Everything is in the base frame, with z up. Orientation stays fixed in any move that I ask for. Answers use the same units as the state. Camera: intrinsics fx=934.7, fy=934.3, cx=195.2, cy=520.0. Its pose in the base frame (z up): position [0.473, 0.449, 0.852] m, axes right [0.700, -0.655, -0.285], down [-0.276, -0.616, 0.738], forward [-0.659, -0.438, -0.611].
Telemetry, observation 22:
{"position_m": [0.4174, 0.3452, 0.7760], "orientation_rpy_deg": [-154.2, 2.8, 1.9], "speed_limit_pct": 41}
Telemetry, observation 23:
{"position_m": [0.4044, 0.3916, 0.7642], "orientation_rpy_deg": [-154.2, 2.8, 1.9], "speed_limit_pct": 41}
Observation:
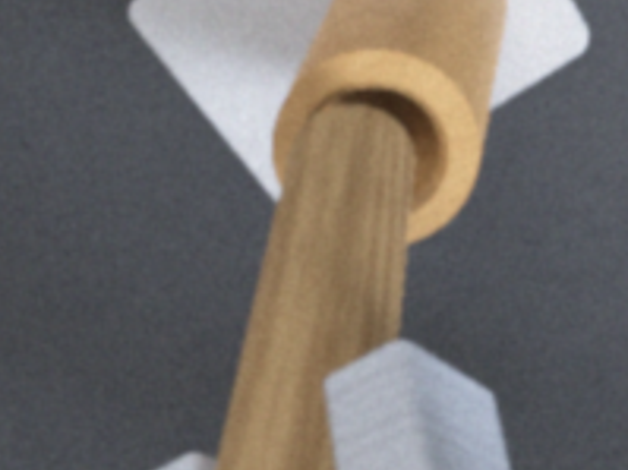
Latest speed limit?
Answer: 41%

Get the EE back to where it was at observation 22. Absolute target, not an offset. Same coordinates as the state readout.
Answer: [0.4174, 0.3452, 0.7760]

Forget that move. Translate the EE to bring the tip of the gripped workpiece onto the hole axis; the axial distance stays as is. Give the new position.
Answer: [0.4045, 0.3879, 0.7642]

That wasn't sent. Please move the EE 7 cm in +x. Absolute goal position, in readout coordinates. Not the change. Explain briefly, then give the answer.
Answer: Now at [0.4044, 0.3916, 0.7642]
Move by [0.0700, 0.0000, 0.0000]
x: 0.4044 + 0.0700 = 0.4744
y: 0.3916 + 0.0000 = 0.3916
z: 0.7642 + 0.0000 = 0.7642
Answer: [0.4744, 0.3916, 0.7642]
